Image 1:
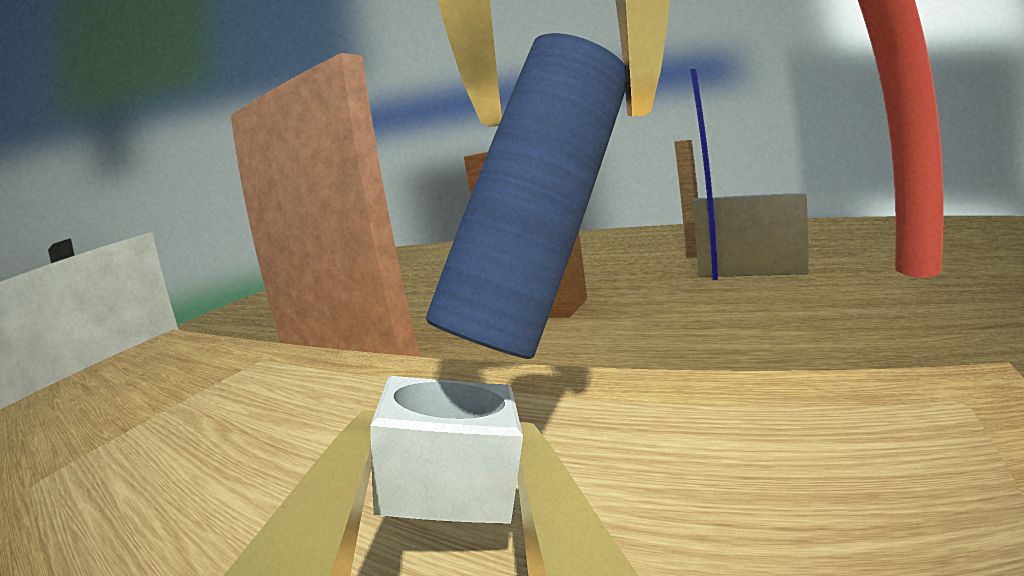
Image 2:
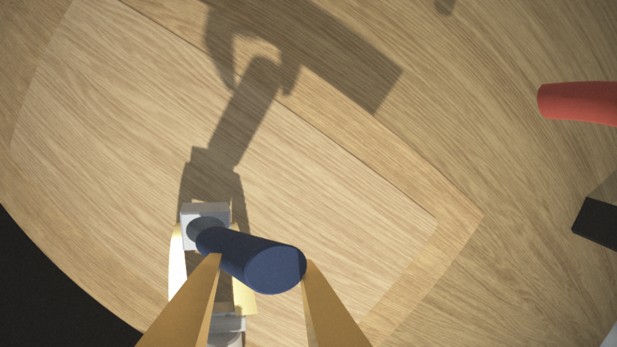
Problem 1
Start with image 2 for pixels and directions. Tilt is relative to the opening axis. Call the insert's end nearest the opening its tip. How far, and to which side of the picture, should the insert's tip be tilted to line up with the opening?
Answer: 15° to the right
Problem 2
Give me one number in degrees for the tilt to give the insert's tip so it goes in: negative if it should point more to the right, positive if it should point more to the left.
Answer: -15°
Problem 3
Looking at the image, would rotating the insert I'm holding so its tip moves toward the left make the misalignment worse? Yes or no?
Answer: Yes
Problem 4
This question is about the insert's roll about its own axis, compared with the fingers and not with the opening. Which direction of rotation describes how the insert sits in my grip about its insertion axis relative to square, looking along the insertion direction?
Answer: Counterclockwise
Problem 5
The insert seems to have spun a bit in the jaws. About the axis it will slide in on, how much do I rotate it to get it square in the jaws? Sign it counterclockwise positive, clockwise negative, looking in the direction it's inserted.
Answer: -6°
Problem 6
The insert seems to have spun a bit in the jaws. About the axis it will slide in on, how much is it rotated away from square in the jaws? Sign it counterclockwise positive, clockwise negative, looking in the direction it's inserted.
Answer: 6°
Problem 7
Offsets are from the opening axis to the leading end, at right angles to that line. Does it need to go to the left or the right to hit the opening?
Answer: left
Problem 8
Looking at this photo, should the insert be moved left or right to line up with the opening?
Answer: It should be moved left.
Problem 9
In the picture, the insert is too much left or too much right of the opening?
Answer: Too much right
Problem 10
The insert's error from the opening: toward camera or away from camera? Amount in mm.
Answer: Away from camera, 2.6 mm.
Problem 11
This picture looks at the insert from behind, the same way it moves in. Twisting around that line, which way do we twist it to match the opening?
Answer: Counterclockwise.
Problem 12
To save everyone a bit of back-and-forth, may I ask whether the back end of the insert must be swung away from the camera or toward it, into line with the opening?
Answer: Away
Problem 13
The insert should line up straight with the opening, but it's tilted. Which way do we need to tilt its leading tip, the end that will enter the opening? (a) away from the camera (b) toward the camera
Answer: b
